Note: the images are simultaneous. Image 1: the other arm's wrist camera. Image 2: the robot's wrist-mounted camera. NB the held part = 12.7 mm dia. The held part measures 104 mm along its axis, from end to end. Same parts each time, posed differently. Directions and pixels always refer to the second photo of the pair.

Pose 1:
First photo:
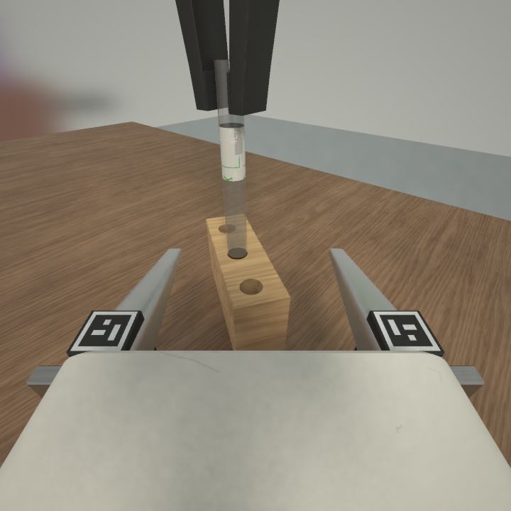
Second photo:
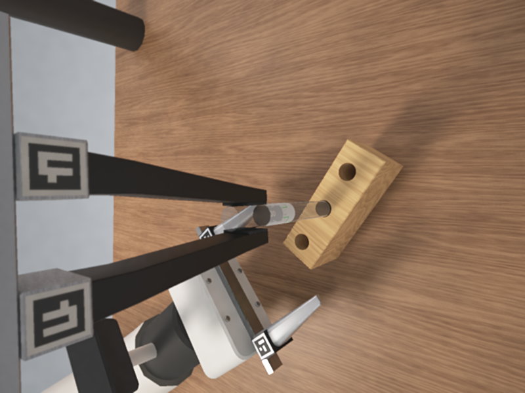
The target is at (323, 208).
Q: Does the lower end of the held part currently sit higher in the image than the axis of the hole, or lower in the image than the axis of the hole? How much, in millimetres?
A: 0.0 mm

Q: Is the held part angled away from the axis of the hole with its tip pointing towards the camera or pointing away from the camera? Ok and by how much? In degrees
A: 0°

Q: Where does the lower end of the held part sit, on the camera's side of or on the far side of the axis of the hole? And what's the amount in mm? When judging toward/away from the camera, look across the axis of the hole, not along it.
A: 0.0 mm

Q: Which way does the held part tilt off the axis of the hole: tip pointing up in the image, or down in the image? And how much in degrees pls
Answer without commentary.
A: 0°
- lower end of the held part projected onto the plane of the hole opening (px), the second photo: (323, 208)
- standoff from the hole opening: 0.1 mm

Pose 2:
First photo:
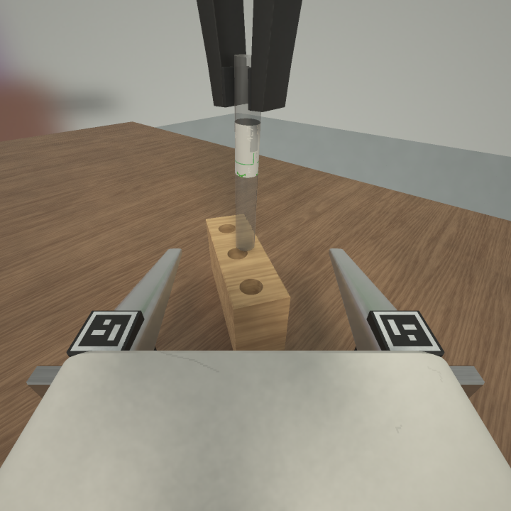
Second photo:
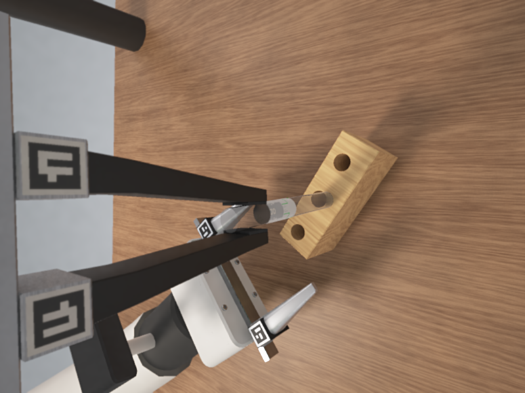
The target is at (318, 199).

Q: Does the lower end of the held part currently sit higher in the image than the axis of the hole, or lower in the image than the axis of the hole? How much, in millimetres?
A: lower, 0.8 mm

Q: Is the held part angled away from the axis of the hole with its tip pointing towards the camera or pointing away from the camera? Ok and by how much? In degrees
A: towards, 2°

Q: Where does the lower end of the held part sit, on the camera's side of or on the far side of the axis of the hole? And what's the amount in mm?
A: camera's side, 7.5 mm

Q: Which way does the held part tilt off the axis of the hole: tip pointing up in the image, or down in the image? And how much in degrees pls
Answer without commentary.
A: up, 4°
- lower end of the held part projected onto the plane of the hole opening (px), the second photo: (327, 199)
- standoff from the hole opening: 2.1 mm

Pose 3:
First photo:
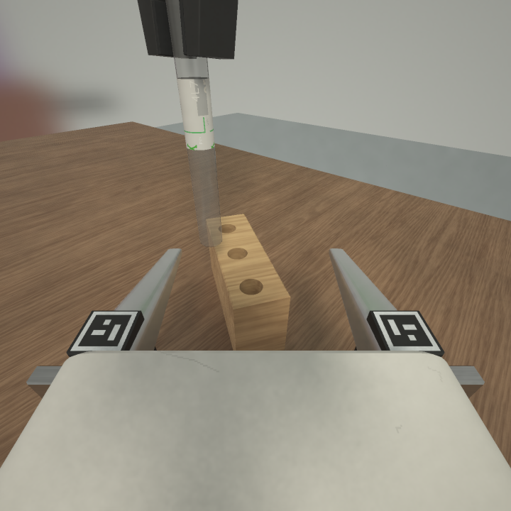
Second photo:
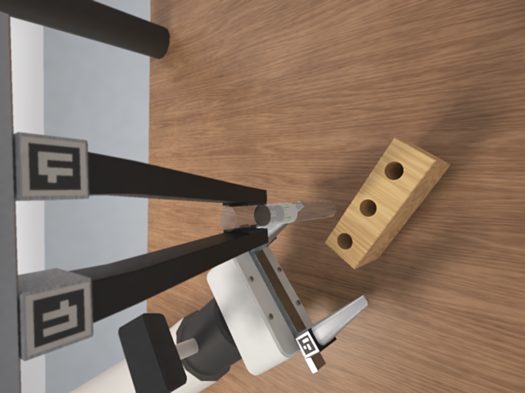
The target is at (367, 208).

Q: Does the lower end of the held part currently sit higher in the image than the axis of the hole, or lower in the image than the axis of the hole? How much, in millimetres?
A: higher, 2.6 mm

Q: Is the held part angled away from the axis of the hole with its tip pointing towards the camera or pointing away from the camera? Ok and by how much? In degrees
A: 0°

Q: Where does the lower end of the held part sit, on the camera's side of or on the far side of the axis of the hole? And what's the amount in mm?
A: far side, 21.2 mm

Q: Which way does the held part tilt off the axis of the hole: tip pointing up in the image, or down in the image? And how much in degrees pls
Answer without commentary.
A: 0°
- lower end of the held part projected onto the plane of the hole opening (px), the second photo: (342, 207)
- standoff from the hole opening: 20.6 mm

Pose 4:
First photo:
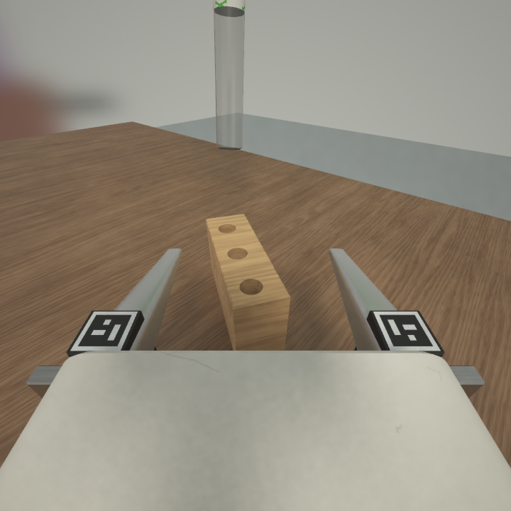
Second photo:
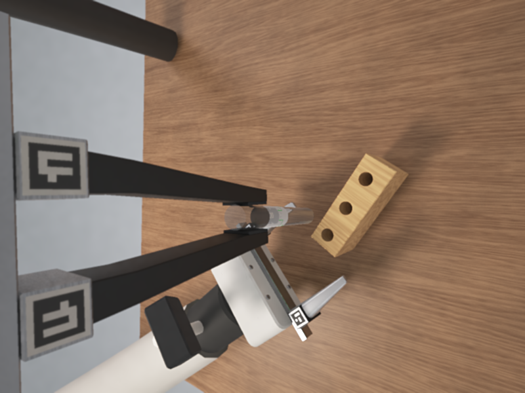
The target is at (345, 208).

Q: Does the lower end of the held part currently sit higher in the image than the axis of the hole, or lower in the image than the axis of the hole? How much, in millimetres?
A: lower, 2.0 mm

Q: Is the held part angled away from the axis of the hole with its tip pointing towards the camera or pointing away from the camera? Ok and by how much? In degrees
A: away, 9°

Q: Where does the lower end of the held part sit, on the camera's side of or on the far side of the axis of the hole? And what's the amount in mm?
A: far side, 5.7 mm

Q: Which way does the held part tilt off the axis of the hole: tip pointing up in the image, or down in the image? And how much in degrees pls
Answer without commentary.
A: down, 2°
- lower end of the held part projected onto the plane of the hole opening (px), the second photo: (340, 210)
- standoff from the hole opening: 68.8 mm

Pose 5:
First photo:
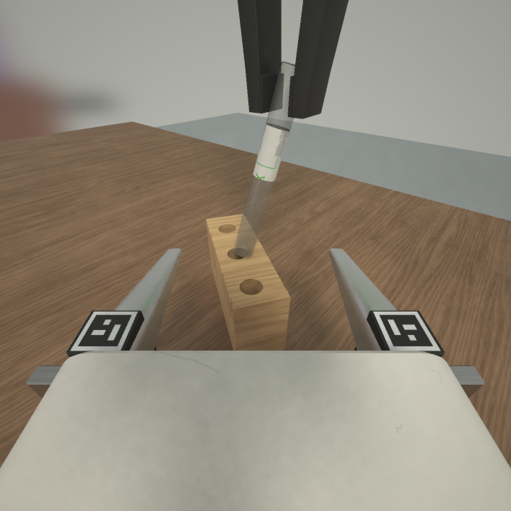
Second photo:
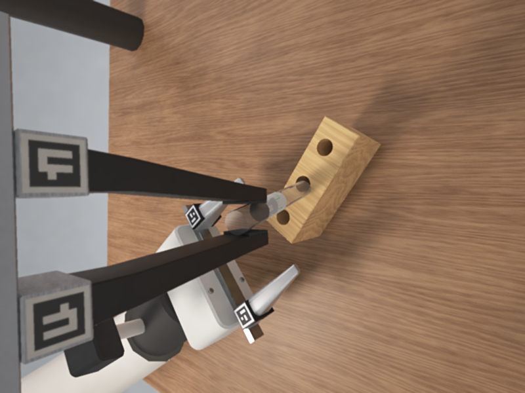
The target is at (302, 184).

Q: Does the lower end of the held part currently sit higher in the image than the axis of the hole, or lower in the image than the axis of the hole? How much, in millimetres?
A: lower, 3.6 mm

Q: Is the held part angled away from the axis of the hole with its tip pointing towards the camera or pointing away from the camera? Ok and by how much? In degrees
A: away, 11°

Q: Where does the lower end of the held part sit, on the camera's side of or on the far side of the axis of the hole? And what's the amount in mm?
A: camera's side, 1.7 mm

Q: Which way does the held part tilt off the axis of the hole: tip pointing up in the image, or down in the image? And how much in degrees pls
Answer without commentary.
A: up, 9°
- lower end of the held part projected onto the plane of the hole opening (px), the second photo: (304, 188)
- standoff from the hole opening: 1.6 mm
